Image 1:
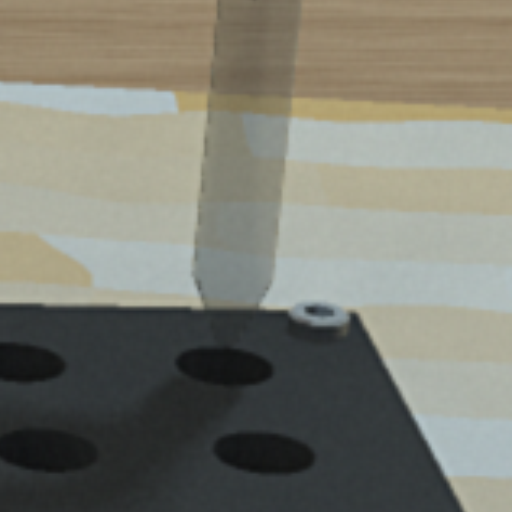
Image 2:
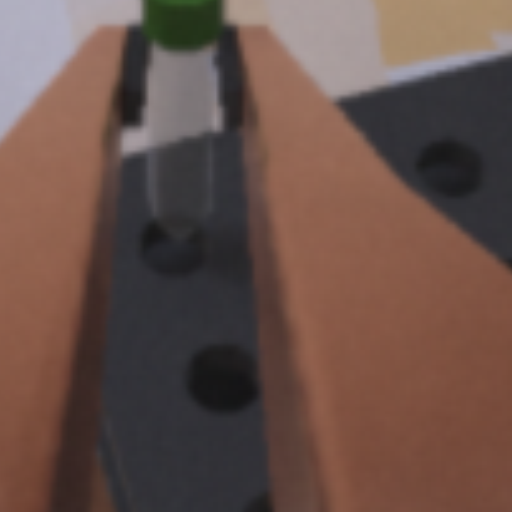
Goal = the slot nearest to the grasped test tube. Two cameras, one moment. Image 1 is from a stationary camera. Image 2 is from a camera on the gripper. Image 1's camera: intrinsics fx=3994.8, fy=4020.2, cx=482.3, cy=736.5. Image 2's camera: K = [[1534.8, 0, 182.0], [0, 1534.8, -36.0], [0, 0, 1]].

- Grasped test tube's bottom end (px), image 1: (225, 343)
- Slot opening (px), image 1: (224, 366)
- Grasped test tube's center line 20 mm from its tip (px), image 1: (244, 153)
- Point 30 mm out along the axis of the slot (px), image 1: (252, 80)
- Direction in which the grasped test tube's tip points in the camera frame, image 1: [-0.12, 0.88, 0.46]
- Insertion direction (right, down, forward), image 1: [-0.12, 0.88, 0.46]
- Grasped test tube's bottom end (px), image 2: (180, 234)
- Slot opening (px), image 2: (174, 245)
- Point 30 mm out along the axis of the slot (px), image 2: (173, 116)
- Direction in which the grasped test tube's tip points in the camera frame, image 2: [-0.01, 0.68, 0.74]
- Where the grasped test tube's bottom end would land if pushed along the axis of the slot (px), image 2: (180, 245)
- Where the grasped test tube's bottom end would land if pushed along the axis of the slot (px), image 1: (223, 369)
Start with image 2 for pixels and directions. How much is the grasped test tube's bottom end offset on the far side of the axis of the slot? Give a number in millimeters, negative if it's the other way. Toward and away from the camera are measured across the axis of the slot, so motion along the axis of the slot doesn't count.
0
